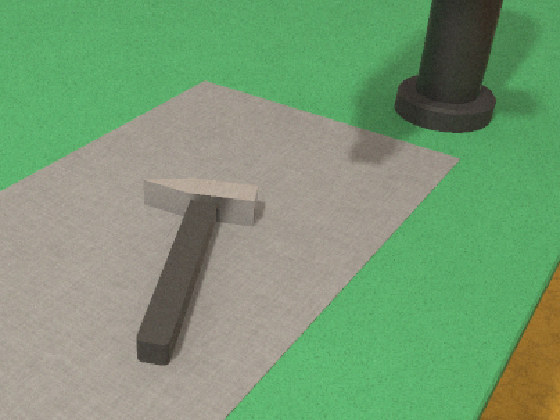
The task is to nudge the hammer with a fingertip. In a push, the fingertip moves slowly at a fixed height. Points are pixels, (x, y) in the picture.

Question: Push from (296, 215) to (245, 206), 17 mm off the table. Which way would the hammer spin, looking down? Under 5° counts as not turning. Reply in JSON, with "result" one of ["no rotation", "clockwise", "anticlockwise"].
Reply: {"result": "no rotation"}

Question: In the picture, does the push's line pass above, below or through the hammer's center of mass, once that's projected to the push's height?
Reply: Through it

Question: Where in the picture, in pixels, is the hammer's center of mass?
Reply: (207, 207)

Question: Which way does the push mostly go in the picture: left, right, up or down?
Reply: left
